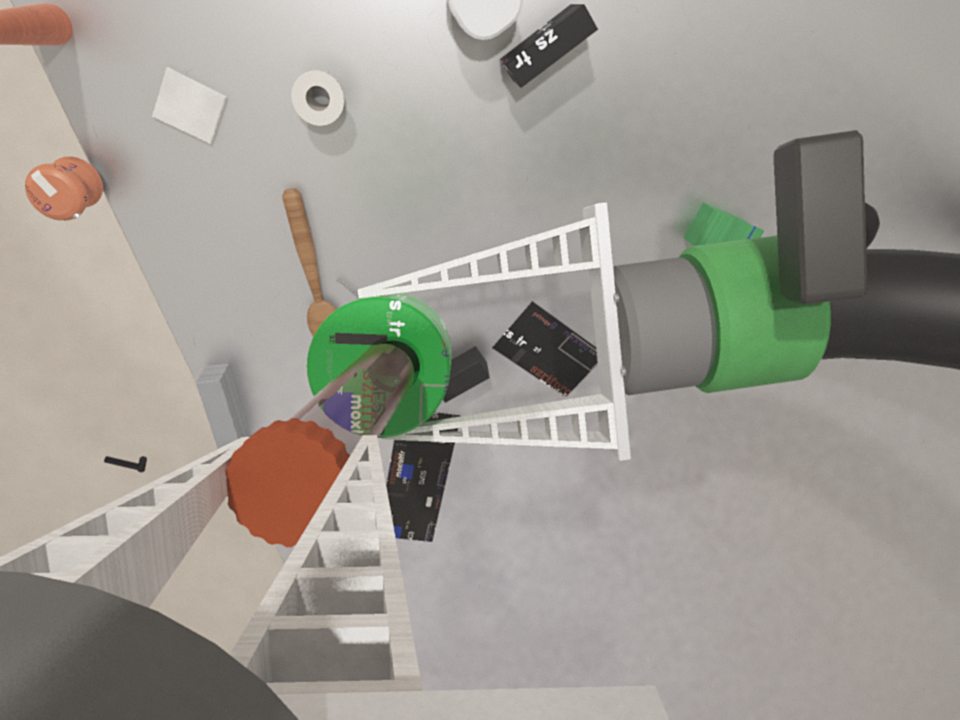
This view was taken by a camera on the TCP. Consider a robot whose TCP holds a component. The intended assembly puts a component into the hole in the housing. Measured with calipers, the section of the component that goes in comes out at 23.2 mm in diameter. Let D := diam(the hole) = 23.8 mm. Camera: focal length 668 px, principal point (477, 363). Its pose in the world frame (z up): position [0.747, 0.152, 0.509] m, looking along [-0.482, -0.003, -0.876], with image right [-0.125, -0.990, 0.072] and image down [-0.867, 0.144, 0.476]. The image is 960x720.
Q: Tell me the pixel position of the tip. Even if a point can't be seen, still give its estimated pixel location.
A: (385, 371)
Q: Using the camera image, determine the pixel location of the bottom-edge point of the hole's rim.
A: (393, 393)
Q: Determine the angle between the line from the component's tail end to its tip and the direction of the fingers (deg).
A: 5 deg
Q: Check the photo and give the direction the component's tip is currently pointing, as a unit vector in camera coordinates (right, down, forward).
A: [0.06, -0.22, 0.97]
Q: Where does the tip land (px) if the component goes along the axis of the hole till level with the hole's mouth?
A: (392, 361)
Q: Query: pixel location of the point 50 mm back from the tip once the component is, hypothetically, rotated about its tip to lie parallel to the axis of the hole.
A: (369, 396)
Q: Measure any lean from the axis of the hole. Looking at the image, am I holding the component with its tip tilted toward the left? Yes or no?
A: No
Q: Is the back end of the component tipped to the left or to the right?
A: left
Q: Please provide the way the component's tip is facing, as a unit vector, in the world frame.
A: [-0.29, -0.10, -0.95]
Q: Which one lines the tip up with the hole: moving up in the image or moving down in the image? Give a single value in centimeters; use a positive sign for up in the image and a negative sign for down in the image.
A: -0.27
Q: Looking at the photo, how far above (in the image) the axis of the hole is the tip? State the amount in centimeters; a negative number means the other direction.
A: 0.27
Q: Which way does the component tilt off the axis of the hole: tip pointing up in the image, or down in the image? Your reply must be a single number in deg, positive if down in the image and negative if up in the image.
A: -4
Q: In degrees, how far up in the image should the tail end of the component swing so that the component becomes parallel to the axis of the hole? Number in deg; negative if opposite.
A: 4
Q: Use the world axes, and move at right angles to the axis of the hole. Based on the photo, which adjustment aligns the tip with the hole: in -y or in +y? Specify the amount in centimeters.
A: +y, 0.04 cm
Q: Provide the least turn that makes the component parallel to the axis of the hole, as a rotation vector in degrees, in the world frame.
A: [5, 3, -2]
